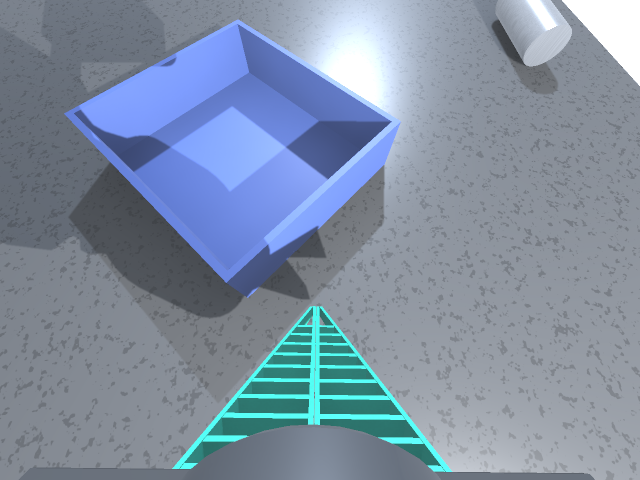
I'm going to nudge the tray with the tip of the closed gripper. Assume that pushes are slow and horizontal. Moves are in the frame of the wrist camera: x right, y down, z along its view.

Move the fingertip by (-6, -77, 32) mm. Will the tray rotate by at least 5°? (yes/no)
yes
